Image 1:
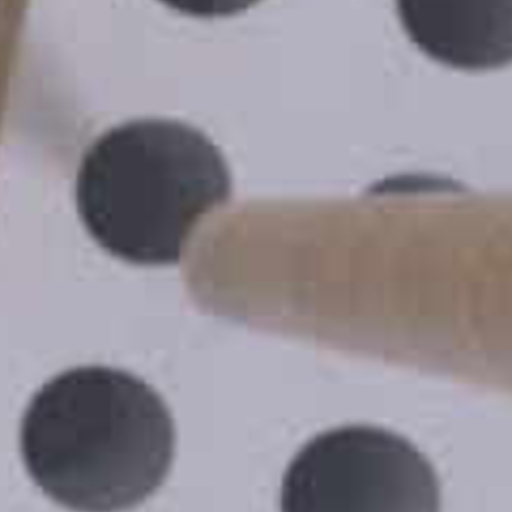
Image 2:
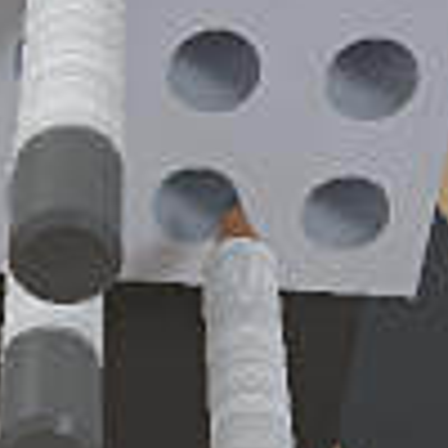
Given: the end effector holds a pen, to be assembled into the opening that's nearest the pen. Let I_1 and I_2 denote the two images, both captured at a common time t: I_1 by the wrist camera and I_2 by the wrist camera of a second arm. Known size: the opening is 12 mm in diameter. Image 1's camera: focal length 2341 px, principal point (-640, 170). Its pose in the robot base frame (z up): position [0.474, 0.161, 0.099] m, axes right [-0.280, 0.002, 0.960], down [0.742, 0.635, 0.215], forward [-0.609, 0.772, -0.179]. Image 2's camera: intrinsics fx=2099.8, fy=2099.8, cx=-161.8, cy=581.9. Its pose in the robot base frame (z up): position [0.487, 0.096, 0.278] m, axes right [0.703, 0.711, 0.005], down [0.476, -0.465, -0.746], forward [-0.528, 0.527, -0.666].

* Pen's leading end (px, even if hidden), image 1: (206, 259)
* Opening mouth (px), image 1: (153, 192)
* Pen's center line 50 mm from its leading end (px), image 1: (364, 276)
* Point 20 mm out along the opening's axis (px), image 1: (197, 189)
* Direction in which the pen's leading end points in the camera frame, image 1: [0.18, 0.02, 0.98]
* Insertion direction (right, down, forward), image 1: [0.18, 0.02, 0.98]
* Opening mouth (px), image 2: (195, 205)
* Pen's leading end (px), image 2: (233, 199)
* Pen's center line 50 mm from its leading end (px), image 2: (250, 427)
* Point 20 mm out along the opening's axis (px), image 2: (199, 287)
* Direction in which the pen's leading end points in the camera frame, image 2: [0.10, -0.66, 0.74]
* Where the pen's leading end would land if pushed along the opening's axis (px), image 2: (232, 180)
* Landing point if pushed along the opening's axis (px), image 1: (195, 258)
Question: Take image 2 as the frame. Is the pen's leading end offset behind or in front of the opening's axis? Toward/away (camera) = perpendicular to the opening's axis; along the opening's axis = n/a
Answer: In front
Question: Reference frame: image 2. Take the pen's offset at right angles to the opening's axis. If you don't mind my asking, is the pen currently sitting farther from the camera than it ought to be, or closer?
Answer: closer
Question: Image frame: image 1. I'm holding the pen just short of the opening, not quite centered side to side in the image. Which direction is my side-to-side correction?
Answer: Leftward.
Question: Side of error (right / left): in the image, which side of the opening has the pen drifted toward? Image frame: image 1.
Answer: Right
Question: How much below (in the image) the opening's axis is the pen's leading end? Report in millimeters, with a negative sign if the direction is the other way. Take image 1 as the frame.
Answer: 5
